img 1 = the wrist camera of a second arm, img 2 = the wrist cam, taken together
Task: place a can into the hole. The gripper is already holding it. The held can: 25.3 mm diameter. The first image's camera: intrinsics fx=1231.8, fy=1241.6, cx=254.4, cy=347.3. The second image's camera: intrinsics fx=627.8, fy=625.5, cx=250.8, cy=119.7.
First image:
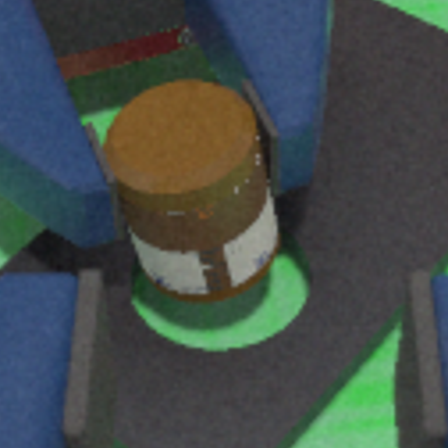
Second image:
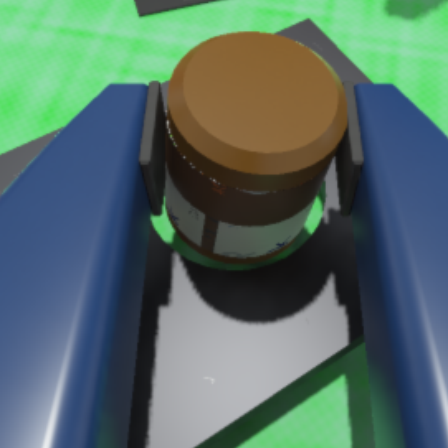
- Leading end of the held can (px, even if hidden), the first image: (211, 254)
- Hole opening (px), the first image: (220, 276)
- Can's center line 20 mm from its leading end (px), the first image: (190, 178)
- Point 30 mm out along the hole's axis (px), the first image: (212, 155)
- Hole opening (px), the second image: (236, 186)
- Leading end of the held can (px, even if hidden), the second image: (235, 201)
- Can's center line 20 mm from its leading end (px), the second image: (250, 138)
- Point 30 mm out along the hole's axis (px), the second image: (232, 76)
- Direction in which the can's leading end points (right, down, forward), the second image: [-0.13, 0.59, 0.80]
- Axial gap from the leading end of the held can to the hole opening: 1.5 mm
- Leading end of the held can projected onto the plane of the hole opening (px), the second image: (236, 206)
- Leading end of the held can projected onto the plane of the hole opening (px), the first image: (212, 259)
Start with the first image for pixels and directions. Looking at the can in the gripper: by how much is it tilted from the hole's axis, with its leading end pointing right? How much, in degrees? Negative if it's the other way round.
7
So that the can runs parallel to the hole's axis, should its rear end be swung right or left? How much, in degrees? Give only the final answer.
7° right
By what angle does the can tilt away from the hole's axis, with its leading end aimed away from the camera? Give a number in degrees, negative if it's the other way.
1
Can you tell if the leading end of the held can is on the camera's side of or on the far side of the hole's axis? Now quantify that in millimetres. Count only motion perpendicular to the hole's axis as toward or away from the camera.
4.0 mm to the far side
